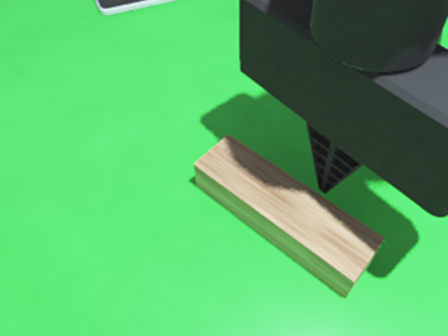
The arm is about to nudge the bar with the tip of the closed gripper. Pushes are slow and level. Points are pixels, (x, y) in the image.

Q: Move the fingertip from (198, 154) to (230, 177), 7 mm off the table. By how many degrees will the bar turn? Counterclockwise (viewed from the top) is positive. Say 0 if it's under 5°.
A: 0
